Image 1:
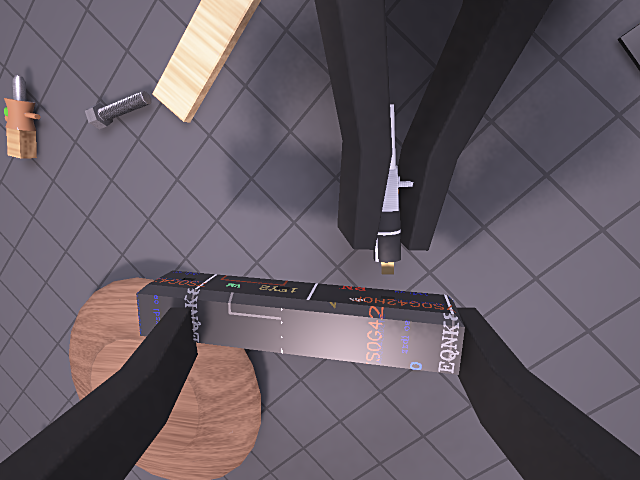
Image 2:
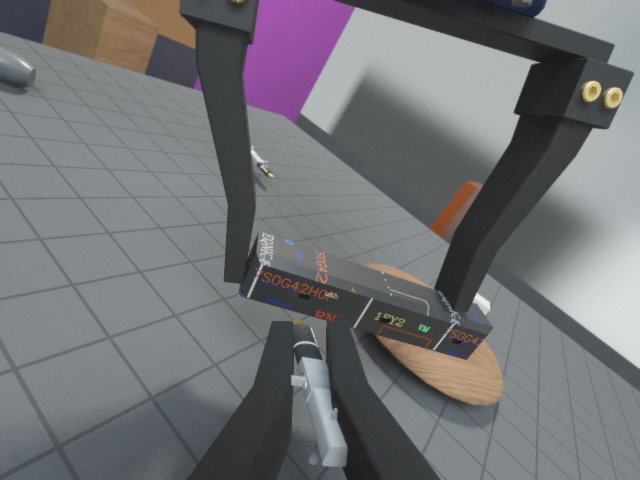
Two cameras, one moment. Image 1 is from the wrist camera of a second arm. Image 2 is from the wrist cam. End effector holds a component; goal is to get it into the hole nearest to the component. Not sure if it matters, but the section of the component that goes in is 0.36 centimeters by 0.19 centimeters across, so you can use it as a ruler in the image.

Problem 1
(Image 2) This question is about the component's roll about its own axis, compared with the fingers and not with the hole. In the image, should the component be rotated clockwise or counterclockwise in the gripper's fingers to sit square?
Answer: counterclockwise
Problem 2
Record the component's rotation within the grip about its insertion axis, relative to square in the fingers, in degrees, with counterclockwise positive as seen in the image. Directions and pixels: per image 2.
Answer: -22°
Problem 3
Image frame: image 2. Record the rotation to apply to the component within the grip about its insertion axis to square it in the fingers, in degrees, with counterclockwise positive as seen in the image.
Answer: +22°
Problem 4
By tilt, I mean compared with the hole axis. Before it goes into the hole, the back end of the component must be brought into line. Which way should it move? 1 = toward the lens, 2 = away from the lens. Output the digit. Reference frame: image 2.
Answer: 2
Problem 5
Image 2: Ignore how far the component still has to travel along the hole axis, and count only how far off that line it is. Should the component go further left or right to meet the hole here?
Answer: right
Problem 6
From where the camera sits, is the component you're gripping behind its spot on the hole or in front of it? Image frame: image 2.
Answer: Behind
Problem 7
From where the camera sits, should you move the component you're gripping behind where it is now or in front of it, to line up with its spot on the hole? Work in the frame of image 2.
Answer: In front
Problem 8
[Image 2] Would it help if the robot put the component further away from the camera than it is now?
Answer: No
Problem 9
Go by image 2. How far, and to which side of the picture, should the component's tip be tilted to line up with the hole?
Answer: 9° to the right
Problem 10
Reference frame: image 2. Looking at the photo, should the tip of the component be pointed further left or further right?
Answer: It should be pointed further right.
